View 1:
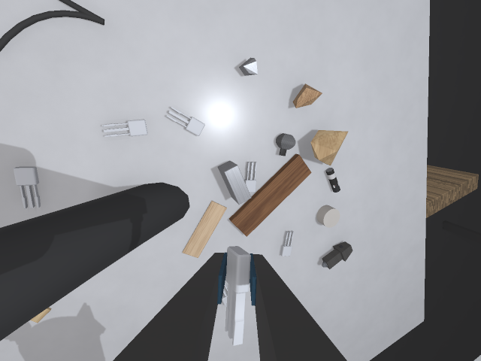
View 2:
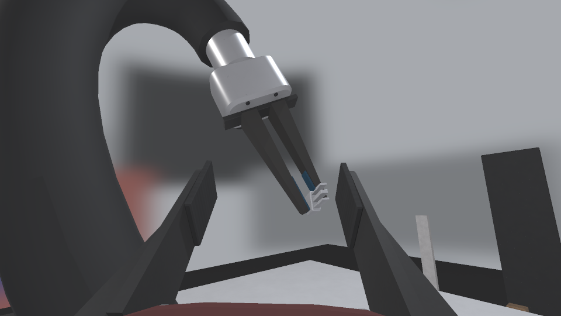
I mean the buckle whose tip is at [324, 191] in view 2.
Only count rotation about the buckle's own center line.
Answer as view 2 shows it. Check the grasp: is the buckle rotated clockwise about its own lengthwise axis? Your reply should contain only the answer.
yes

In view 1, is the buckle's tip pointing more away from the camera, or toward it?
away
